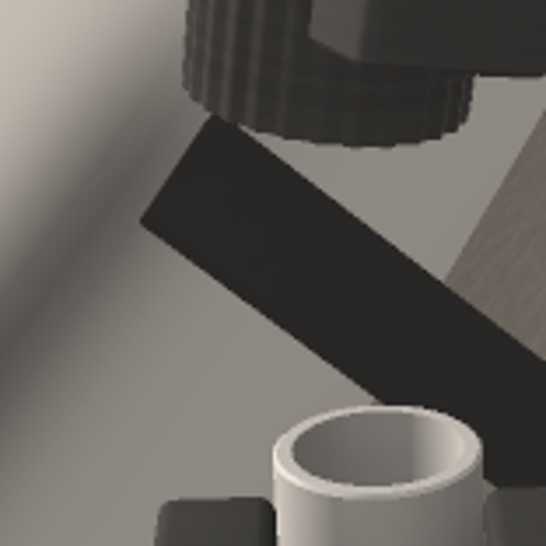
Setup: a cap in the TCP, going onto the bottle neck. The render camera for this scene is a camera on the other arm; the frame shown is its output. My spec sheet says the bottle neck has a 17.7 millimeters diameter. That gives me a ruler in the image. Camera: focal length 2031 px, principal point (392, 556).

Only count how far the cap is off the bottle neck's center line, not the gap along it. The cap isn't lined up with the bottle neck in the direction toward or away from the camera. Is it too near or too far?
Too far
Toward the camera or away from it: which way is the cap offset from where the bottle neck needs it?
Away
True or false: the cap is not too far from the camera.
False
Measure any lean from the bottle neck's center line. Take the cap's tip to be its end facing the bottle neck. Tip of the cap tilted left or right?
Left
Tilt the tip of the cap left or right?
Right
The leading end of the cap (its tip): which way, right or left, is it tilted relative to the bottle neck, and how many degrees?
Left, 9°
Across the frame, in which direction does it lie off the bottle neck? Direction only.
left
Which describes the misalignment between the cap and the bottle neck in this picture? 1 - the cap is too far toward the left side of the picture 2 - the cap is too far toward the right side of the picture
1
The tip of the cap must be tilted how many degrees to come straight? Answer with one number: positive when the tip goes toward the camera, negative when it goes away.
+3°
